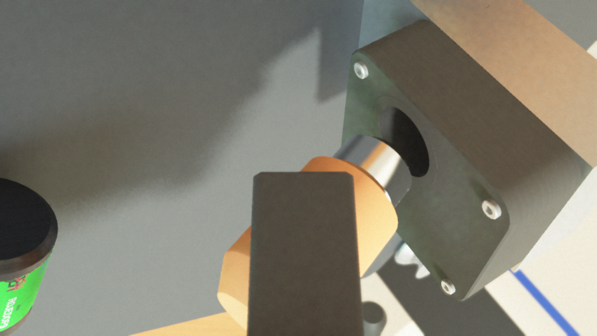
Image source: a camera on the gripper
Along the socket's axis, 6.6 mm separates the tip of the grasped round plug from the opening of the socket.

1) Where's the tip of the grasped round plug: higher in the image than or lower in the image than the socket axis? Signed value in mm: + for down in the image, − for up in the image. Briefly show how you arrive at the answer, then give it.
Leading end at (383, 157), socket at (403, 141)
Gap along the axis ≈ 6.6 mm
Pushed straight in, it lands at (405, 145)
Its miss has a component of 4.2 px down in the image
Scale that way ≈ 4.19 px/mm
Offset = 4.2 / 4.19 = 1.0 mm
=> 1.0
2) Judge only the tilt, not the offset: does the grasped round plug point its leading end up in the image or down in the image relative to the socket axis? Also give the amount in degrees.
Up, 18 degrees
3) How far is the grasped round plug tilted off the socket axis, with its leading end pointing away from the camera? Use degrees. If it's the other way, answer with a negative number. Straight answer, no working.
10
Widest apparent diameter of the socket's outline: 79 px
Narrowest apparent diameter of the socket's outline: 37 px
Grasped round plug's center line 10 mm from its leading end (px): (360, 186)
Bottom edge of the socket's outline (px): (422, 176)
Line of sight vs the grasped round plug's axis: 57 degrees
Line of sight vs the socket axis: 63 degrees
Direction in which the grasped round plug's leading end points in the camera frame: [0.61, -0.66, 0.45]
